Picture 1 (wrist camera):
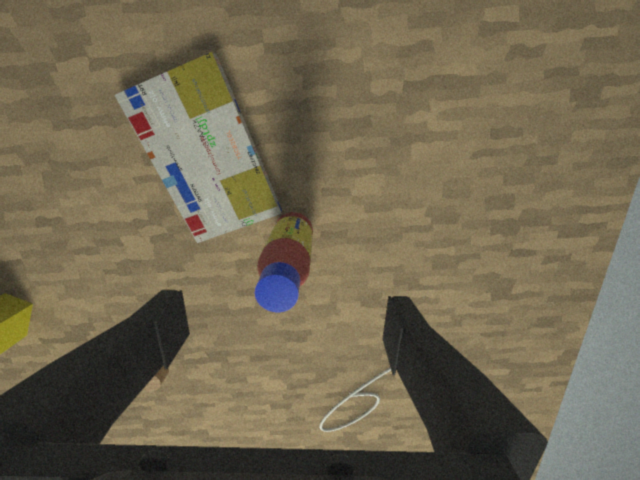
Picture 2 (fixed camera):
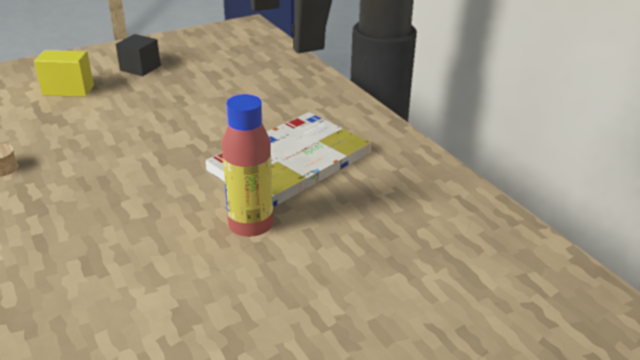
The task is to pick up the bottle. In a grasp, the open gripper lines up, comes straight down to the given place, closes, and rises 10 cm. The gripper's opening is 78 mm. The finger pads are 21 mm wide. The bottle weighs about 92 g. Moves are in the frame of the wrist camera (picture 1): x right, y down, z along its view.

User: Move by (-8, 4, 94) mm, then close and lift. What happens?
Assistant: It's held firmly, and lifts cleanly.

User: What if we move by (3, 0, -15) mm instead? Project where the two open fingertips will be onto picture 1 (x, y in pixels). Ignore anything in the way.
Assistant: (175, 323) and (404, 330)

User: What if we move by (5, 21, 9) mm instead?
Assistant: (209, 355) and (392, 360)

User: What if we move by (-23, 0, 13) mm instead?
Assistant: (147, 305) and (325, 309)
